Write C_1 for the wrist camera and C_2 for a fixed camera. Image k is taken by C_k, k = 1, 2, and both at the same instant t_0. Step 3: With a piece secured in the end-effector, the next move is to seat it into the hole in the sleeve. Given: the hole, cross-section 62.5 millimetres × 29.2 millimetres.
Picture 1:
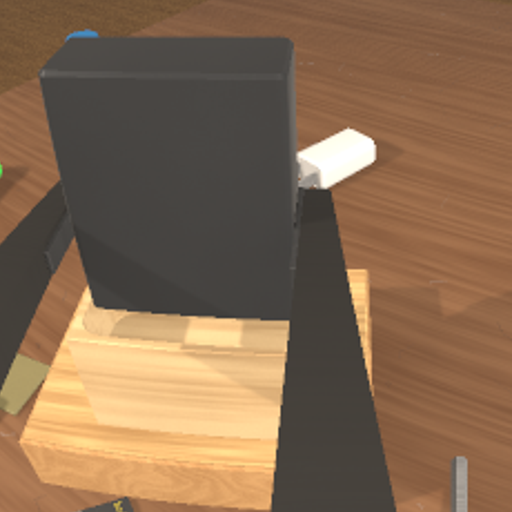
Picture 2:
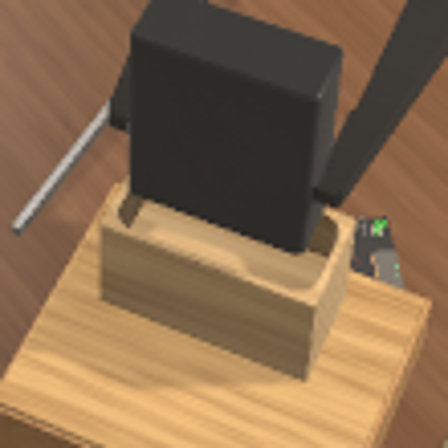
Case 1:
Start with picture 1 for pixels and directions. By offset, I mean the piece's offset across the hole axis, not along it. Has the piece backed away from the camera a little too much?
No
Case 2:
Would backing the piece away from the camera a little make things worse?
No
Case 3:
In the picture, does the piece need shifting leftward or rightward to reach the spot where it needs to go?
It needs shifting leftward.
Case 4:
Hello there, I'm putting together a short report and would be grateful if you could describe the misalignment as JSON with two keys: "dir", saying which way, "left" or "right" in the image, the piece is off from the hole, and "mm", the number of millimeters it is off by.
{"dir": "right", "mm": 1.1}
